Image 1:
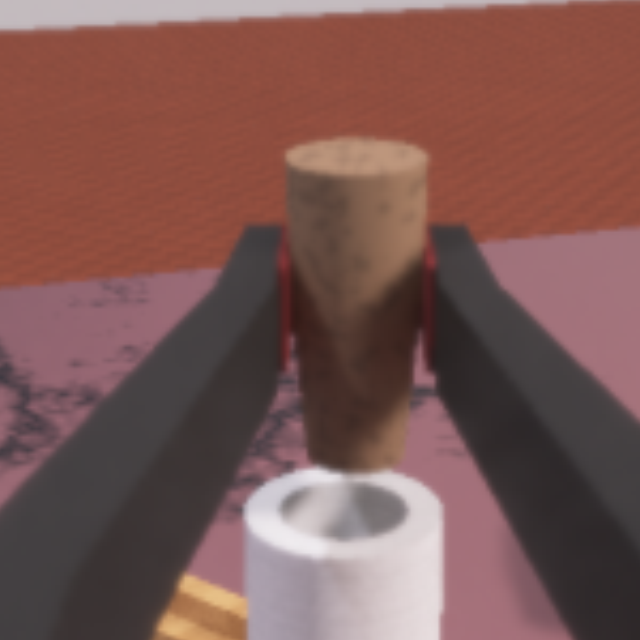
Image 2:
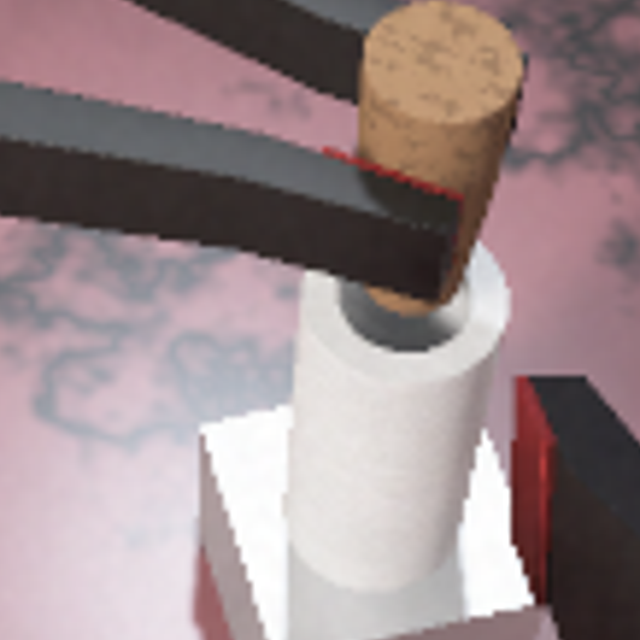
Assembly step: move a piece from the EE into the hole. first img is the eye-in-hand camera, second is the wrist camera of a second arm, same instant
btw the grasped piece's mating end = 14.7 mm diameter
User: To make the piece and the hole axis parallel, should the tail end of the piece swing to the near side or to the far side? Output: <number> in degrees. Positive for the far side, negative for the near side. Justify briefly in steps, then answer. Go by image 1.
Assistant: If it were straight, the piece would be seen about 65° from end-on
It's seen about 65° from end-on
Its tail end leans 65 - 65 = 0°
Answer: 0
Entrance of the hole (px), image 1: (343, 509)
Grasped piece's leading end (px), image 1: (355, 454)
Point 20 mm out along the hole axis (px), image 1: (343, 349)
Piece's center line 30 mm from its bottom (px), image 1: (356, 205)
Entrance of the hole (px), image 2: (405, 296)
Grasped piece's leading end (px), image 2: (411, 271)
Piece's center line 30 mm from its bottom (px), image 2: (437, 96)
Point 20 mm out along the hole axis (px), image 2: (421, 187)
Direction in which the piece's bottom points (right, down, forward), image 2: [-0.01, 0.53, 0.85]
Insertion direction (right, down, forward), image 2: [-0.01, 0.53, 0.85]
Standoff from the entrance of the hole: 6.8 mm
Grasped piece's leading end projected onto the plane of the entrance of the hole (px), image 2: (406, 307)
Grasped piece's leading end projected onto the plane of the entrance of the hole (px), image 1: (355, 507)

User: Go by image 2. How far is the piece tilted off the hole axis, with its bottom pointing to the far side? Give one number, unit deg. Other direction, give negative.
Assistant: 0
